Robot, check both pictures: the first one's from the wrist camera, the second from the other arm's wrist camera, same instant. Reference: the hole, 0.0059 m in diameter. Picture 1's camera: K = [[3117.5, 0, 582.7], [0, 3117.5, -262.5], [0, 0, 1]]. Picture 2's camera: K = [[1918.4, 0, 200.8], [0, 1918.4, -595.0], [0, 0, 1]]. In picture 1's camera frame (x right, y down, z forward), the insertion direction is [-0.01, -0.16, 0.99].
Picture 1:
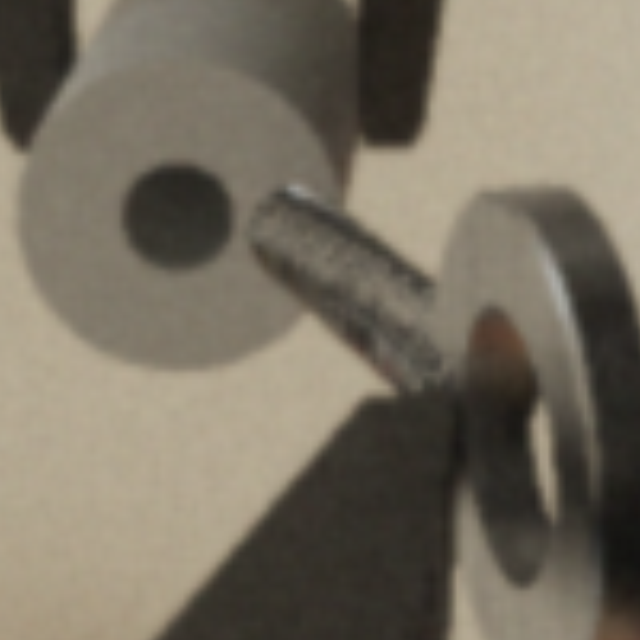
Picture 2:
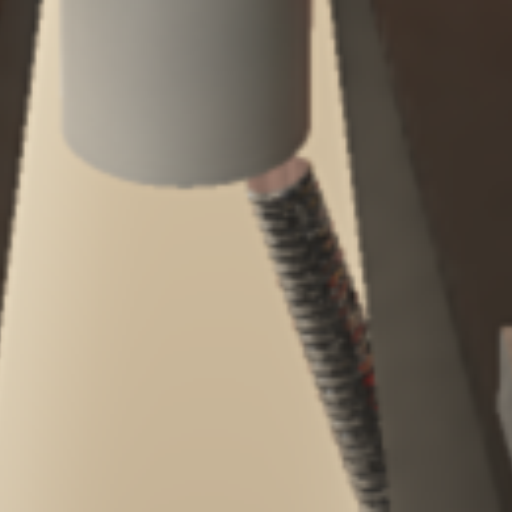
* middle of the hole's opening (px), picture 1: (178,217)
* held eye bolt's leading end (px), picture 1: (292,230)
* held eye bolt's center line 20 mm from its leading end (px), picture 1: (407,327)
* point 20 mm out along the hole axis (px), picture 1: (127,353)
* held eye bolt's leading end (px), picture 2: (277,174)
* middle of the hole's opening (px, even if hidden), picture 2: (185,120)
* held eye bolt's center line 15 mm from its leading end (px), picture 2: (349,376)
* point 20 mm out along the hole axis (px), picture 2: (184,391)
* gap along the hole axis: 3.7 mm
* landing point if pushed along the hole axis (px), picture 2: (278,123)
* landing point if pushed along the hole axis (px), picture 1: (298,208)
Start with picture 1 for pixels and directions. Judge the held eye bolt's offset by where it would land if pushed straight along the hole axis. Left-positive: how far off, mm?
-5.8 mm
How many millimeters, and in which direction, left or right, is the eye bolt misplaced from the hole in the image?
5.8 mm, right
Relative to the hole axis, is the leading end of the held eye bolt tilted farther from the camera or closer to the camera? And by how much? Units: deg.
11 degrees farther
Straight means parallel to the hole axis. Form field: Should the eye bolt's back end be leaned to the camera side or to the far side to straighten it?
The back end should be leaned 11° to the far side.
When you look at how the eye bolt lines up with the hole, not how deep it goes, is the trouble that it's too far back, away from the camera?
No
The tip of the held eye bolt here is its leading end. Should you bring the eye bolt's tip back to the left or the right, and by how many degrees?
The right, 17°
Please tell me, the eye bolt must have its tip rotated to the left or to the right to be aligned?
To the right.
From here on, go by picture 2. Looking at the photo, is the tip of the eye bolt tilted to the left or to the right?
To the left.
